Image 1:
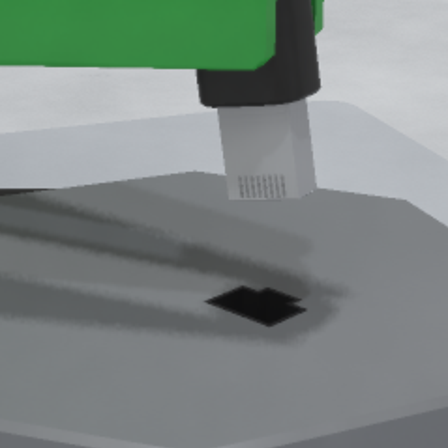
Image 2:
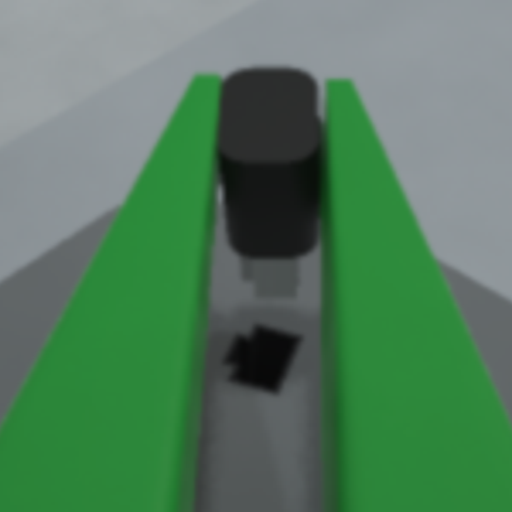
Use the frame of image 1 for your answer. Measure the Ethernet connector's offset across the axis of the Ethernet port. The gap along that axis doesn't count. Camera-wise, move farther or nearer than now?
Farther
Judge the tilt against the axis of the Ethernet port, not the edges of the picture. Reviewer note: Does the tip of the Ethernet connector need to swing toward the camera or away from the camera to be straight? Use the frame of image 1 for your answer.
The tip needs to swing 8° away from the camera.
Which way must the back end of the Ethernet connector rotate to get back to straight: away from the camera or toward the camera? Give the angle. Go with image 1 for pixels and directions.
Toward the camera, 8°
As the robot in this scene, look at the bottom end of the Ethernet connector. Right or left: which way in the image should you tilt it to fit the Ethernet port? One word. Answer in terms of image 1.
left
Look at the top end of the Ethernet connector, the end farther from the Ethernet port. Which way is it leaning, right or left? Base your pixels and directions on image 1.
Left
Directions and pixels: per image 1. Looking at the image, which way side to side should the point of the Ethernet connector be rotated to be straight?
Left
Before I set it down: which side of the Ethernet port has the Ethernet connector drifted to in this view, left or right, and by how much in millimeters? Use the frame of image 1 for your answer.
Right, 2.2 millimeters
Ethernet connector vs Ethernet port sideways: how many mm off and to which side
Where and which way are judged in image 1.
2.2 mm, right
